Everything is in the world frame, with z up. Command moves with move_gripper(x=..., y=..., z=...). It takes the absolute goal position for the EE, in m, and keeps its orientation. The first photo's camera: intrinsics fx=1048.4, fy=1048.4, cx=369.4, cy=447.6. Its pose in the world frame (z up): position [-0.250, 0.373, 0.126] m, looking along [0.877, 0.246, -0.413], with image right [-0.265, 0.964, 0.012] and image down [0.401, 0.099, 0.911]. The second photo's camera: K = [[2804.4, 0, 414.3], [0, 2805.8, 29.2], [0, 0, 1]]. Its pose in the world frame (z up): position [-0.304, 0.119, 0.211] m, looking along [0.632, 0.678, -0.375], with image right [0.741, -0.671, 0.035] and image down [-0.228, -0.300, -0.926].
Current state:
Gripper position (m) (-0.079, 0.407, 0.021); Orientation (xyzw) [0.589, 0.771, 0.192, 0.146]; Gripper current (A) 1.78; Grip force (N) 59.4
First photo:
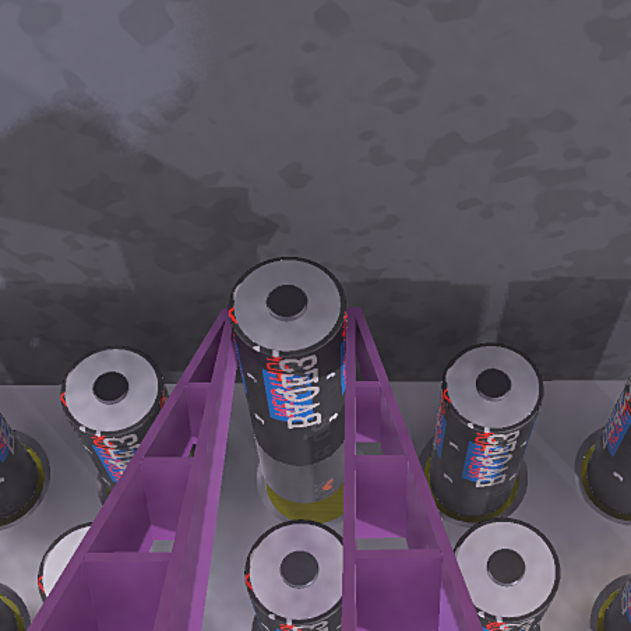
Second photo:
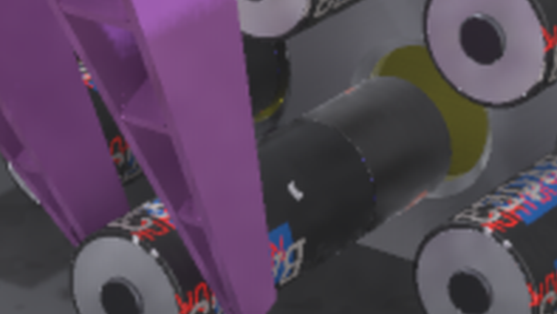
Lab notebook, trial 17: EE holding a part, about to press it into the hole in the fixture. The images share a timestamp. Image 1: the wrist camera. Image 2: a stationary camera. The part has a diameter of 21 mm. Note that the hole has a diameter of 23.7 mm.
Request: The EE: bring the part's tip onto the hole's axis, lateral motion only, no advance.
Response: move_gripper(x=-0.079, y=0.408, z=0.021)
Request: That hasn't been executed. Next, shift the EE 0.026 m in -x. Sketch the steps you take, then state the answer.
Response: Now at (-0.079, 0.407, 0.021)
Move by (-0.026, 0.000, 0.000)
x: -0.079 - 0.026 = -0.105
y: 0.407 + 0.000 = 0.407
z: 0.021 + 0.000 = 0.021
Answer: move_gripper(x=-0.105, y=0.407, z=0.021)
